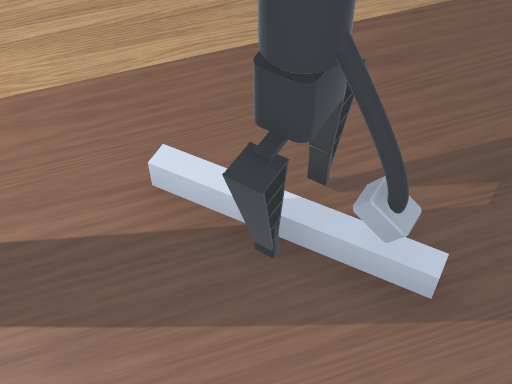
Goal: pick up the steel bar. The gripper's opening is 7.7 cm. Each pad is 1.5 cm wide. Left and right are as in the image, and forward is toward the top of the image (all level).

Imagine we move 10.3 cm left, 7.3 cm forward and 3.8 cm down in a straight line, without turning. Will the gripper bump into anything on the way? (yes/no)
yes
